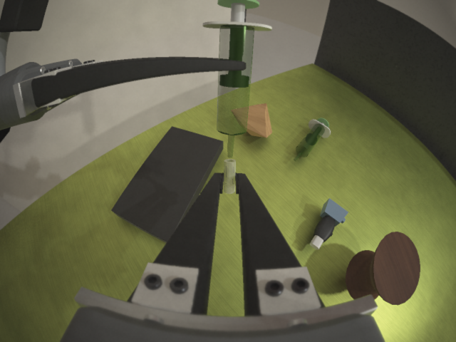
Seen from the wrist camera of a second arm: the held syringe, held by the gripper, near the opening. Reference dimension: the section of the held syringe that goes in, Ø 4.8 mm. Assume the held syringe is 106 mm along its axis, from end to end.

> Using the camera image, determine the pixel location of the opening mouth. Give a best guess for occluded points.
(229, 160)

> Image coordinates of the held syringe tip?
(230, 156)

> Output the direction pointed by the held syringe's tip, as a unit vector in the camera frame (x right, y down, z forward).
[-0.04, 0.85, 0.53]

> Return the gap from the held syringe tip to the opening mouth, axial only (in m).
0.003

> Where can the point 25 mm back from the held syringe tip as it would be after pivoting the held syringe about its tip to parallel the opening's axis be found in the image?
(230, 122)

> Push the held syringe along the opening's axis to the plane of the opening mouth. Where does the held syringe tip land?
(230, 160)

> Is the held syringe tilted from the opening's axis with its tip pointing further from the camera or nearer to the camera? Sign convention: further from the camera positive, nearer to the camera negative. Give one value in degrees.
14

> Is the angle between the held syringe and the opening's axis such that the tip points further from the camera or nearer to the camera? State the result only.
Further

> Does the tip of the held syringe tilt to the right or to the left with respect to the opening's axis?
Left

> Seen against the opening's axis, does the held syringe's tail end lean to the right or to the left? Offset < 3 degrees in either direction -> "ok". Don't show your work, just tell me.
ok

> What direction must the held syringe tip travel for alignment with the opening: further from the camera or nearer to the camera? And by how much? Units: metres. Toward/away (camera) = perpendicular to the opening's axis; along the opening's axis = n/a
Hard to tell from this view: somewhere between 0.008 m nearer and 0.003 m further. A closer look or another angle would help.
